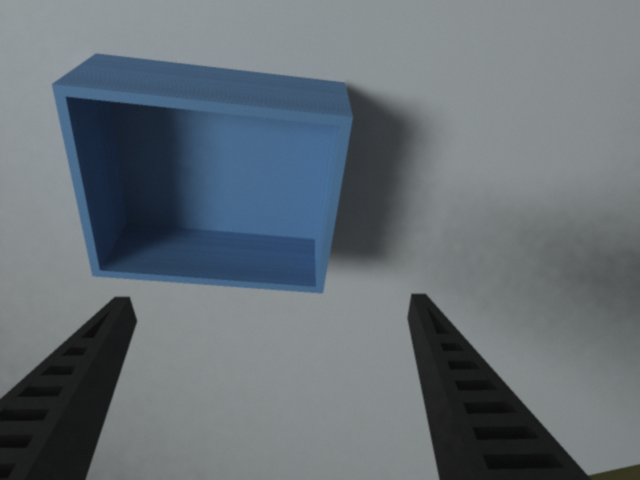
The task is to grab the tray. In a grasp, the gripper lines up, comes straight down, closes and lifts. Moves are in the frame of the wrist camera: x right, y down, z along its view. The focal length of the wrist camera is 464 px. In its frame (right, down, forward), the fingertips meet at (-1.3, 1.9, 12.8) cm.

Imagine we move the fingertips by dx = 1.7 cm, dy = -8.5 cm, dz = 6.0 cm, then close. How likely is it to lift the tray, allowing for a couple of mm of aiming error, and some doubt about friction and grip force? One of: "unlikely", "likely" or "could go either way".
unlikely
